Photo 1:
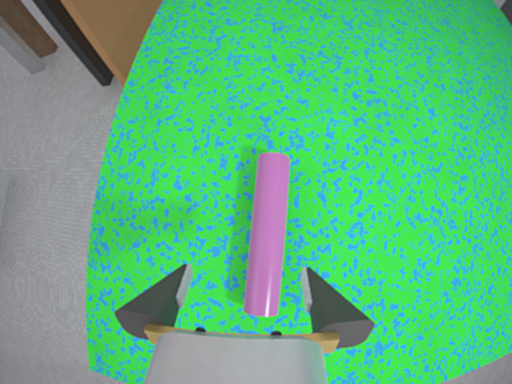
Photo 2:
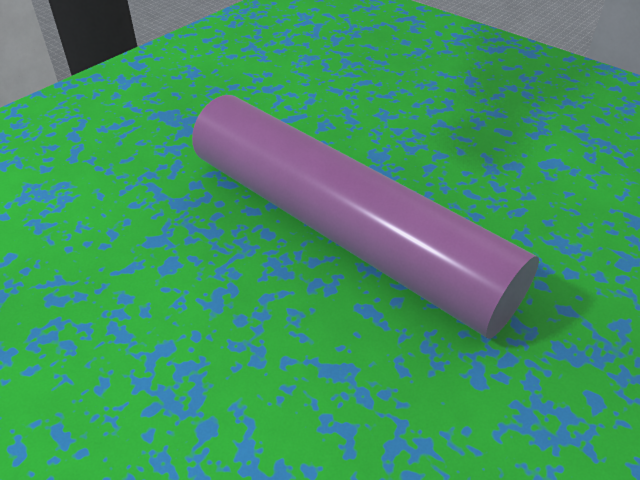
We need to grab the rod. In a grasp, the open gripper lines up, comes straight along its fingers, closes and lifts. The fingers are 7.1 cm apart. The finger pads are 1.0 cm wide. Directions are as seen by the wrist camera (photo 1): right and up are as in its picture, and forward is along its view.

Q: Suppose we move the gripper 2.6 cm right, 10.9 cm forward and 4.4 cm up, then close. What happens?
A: It's held firmly, and lifts cleanly.

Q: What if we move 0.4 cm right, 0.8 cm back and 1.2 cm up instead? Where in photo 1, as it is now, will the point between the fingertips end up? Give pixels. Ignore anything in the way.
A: [252, 257]

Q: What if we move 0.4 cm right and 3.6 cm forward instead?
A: [252, 257]

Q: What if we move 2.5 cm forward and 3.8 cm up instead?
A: [247, 210]

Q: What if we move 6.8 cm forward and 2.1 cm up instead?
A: [248, 225]
